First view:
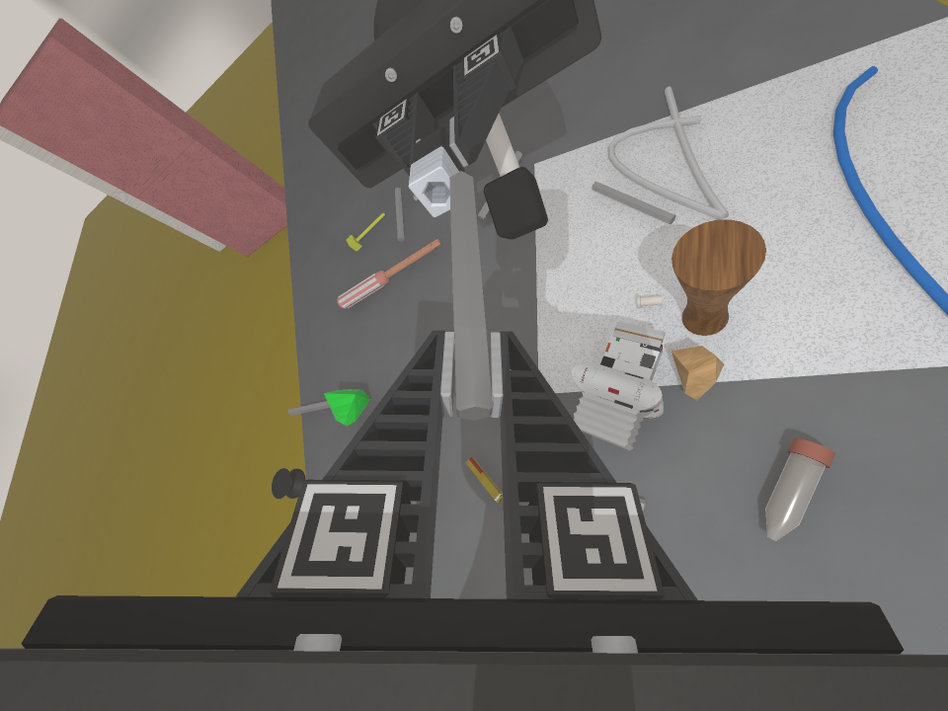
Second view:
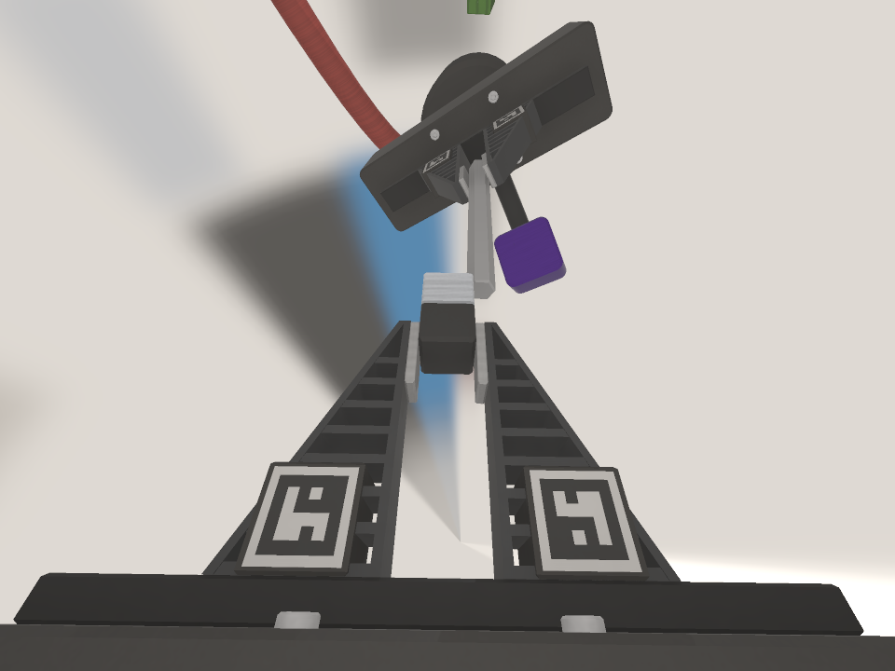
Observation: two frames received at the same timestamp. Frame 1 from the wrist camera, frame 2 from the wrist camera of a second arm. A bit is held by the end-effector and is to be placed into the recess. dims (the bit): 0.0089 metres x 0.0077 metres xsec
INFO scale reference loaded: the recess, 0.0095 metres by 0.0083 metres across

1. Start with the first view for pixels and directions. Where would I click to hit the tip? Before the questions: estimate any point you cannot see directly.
(461, 182)
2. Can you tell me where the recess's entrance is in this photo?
(437, 194)
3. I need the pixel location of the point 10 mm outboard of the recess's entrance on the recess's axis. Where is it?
(436, 213)
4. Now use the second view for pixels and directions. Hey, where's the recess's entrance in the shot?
(448, 292)
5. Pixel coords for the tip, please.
(481, 290)
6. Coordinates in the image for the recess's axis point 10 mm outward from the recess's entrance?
(448, 270)
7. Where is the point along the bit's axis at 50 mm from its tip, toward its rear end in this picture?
(479, 205)
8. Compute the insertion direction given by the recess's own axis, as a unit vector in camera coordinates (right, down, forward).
[-0.01, 0.77, -0.64]
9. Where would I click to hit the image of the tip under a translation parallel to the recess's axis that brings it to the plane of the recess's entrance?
(481, 293)
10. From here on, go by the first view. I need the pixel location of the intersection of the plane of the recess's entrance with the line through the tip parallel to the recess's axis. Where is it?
(461, 180)
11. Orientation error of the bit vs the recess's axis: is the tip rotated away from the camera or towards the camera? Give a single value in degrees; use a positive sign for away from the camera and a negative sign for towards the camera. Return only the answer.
+1
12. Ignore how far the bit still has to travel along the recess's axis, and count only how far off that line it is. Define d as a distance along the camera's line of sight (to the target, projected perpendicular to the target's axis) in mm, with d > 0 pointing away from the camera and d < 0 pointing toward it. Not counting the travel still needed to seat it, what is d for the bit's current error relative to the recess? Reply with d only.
-5.9
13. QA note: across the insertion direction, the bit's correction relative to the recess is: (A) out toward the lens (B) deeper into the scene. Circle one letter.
B
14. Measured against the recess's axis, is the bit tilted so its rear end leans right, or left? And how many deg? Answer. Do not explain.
right, 2°
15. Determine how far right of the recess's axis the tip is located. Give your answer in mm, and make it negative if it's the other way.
+8.0
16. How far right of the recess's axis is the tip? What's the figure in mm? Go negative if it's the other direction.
+8.0
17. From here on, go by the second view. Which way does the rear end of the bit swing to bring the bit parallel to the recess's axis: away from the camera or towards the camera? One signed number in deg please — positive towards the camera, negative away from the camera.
0
